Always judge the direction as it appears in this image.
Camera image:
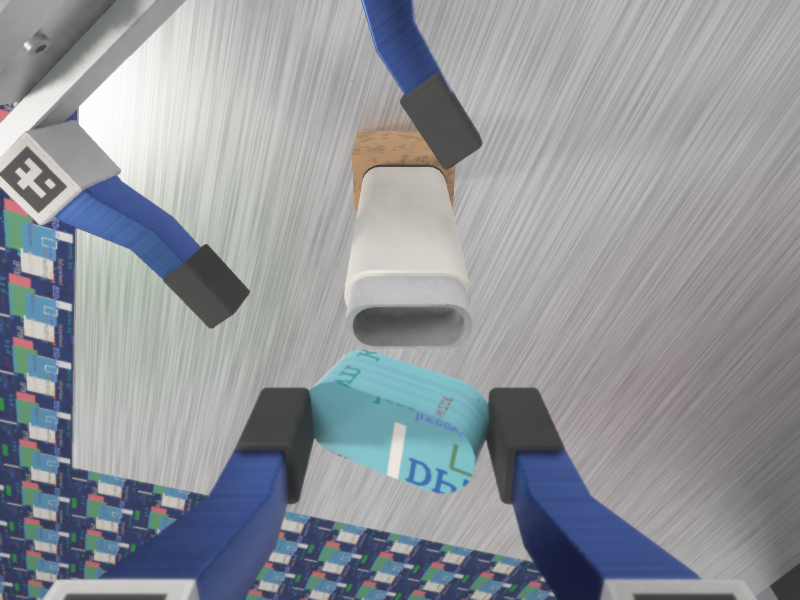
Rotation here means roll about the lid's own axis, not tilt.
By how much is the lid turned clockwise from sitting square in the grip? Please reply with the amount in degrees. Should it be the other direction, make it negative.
8
